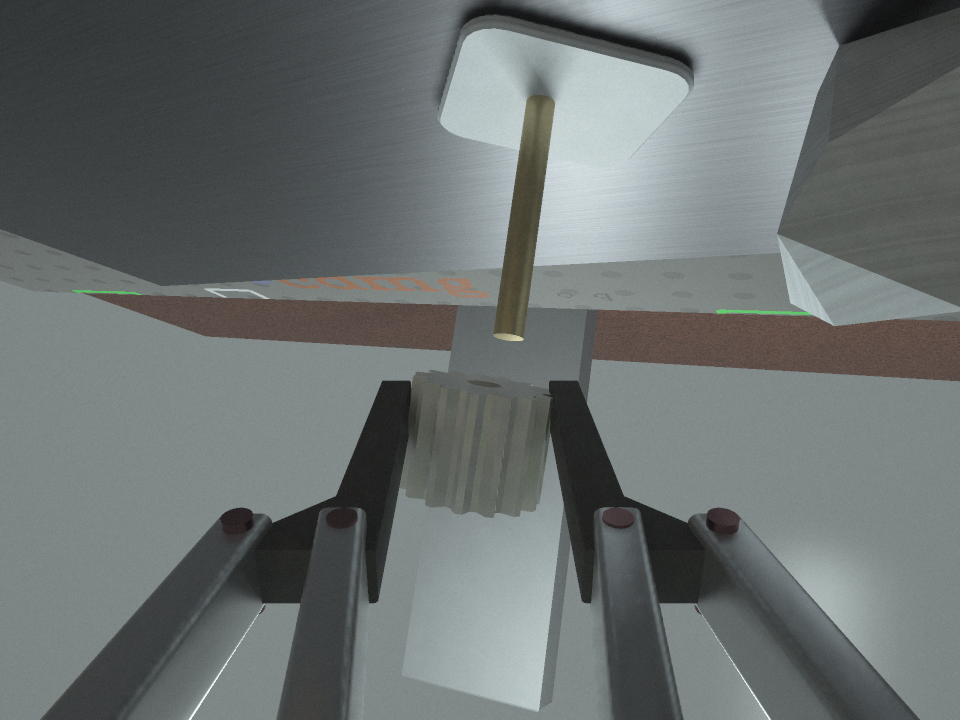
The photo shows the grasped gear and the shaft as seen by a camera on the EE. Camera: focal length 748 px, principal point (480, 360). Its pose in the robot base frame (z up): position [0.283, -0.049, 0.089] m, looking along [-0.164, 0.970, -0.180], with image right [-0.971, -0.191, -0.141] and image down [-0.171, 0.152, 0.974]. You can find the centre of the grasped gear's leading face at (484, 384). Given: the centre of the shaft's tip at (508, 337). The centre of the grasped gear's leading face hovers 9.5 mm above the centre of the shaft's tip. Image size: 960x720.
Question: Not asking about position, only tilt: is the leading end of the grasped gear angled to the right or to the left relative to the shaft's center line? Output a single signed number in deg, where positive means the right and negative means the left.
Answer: 0

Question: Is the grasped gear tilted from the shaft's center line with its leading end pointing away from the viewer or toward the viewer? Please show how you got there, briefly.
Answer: If it were straight, the grasped gear would be seen about 81° from end-on
It's seen about 98° from end-on
Its back end leans 98 - 81 = 17° away from the viewer, so its leading end points toward the viewer
Answer: Toward

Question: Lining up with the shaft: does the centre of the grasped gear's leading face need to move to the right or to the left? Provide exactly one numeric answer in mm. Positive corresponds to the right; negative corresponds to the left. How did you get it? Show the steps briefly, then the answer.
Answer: Leading end at (484, 384), shaft at (508, 337)
Gap along the axis ≈ 9.5 mm
Pushed straight on, it lands at (491, 340)
Its miss has a component of 16.6 px to the left
Scale that way ≈ 4.78 px/mm
Offset = 16.6 / 4.78 = 3.5 mm
Answer: 3.5

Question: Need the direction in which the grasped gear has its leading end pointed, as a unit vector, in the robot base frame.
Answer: [0.05, -0.29, -0.96]

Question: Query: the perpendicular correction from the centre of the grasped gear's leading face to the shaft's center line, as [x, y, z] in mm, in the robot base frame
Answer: [-2.5, -5.6, 0.0]

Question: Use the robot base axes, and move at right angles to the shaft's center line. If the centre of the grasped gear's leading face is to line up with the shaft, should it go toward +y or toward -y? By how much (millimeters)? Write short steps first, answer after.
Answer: Move to the right ≈ 3.5 mm, along [-0.98, -0.19, 0.00]
Move away from the viewer ≈ -5.1 mm, along [-0.19, 0.98, 0.00]
y: 3.5 × -0.19 + -5.1 × 0.98 = -5.7 mm
Answer: -y, 5.7 mm

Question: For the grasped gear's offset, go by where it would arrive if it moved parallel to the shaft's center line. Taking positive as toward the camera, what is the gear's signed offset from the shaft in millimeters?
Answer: -5.1 mm

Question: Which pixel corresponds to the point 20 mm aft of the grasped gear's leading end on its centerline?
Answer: (471, 475)

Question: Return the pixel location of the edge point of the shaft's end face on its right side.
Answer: (523, 339)

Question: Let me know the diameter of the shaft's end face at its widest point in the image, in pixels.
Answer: 31 px

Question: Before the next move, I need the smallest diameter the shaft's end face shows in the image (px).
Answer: 7 px
